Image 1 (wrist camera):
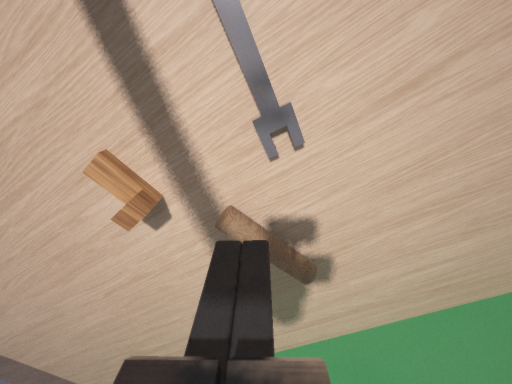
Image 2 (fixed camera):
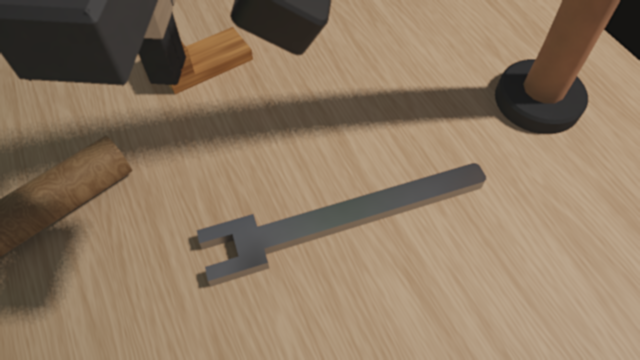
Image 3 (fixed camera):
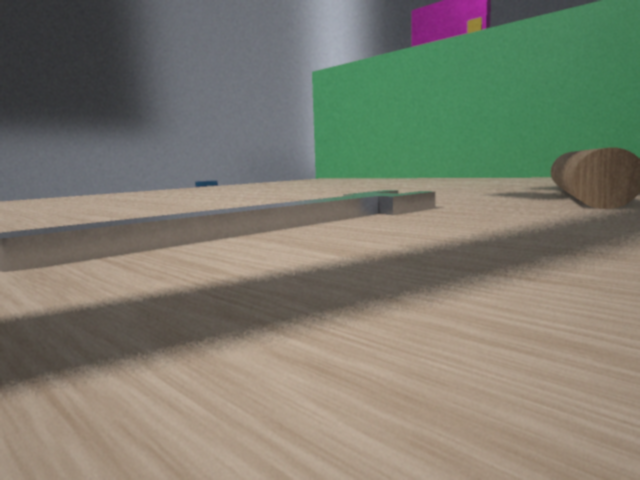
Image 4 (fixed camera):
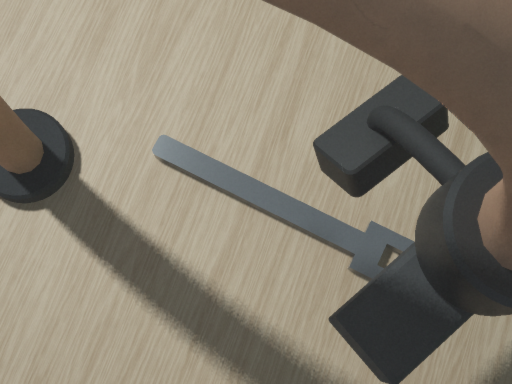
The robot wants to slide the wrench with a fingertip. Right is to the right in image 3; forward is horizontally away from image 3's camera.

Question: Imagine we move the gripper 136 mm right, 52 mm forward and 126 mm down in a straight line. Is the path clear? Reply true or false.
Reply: true
